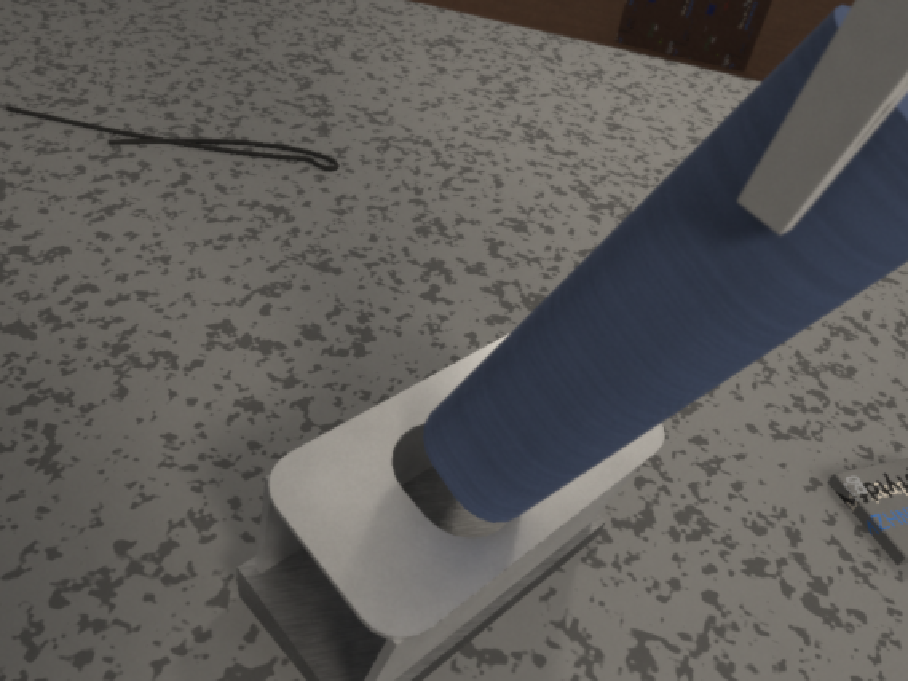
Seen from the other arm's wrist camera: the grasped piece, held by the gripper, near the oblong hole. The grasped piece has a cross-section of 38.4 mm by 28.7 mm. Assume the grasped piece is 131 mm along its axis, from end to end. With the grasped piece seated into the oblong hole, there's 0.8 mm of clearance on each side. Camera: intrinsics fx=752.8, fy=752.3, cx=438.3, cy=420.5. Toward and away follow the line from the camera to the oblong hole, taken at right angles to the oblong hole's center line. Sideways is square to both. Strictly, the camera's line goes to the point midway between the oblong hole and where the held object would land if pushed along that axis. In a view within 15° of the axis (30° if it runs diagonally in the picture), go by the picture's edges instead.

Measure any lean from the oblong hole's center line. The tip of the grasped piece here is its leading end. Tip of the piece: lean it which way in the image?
Right

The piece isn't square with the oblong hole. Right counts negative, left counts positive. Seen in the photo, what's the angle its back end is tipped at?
-15°

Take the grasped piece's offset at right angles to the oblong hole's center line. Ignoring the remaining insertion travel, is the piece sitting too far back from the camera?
Yes.

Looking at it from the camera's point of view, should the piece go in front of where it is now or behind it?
front

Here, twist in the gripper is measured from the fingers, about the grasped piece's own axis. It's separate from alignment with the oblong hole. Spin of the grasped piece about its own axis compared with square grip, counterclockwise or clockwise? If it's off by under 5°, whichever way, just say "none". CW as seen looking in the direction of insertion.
none
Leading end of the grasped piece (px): [478, 460]
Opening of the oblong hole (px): [453, 477]
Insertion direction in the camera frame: [-0.24, 0.56, 0.79]
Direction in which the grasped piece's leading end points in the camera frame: [-0.47, 0.46, 0.75]
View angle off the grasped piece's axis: 41°
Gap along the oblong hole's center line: 7.5 mm
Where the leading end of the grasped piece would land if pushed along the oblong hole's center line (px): [470, 474]
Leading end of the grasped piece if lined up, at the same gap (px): [460, 464]
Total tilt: 15°
